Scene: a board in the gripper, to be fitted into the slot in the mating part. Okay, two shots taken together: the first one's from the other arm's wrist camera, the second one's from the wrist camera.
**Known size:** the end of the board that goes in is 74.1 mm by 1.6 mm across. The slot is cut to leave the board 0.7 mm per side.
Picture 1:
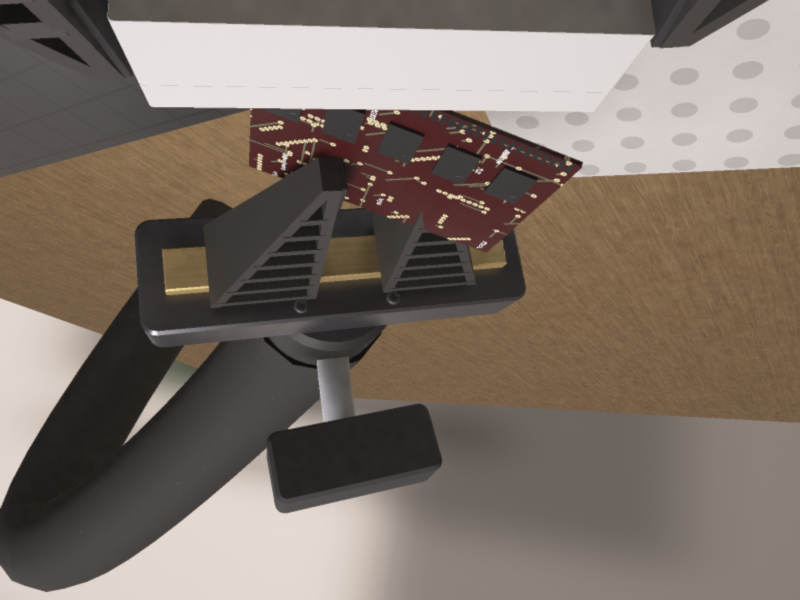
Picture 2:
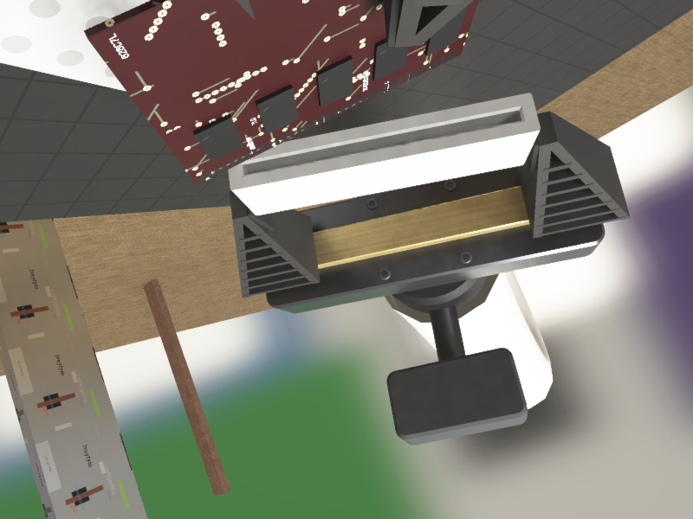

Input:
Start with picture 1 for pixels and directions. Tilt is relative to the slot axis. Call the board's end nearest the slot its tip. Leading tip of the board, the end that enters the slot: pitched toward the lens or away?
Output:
Away
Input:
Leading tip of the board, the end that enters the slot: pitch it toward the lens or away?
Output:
Toward the lens
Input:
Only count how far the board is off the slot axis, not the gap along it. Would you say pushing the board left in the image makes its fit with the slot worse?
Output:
No
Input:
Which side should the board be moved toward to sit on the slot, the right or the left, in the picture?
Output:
left
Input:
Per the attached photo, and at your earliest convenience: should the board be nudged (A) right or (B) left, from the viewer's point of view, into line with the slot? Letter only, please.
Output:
B
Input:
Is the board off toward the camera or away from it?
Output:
away
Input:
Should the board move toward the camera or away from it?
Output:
toward
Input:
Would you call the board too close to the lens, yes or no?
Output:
No
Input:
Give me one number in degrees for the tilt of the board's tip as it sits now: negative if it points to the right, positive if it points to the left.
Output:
-6°
